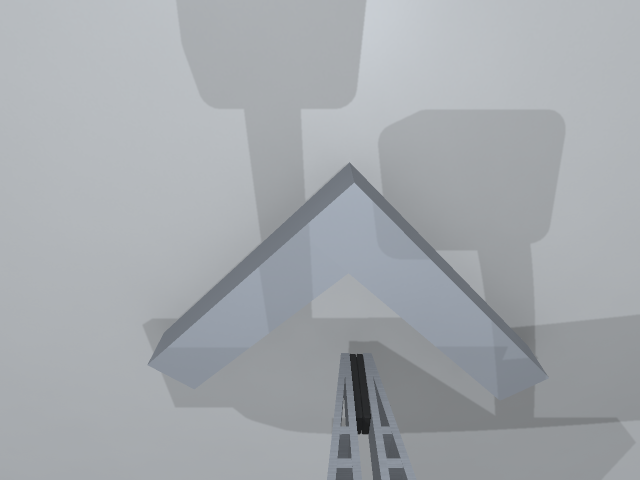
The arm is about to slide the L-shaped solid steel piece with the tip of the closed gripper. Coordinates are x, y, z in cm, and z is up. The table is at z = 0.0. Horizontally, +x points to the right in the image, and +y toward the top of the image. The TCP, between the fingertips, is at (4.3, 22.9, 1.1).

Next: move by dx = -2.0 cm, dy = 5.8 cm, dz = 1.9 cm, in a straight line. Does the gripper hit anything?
No.

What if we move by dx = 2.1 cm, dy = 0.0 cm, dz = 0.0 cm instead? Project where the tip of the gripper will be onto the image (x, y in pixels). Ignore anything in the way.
(411, 362)

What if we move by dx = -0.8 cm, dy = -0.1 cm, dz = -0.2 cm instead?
(333, 359)

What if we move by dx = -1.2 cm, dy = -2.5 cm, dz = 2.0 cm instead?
(324, 453)

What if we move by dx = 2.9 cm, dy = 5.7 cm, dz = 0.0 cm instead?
(468, 230)

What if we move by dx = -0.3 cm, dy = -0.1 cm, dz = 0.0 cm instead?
(347, 363)
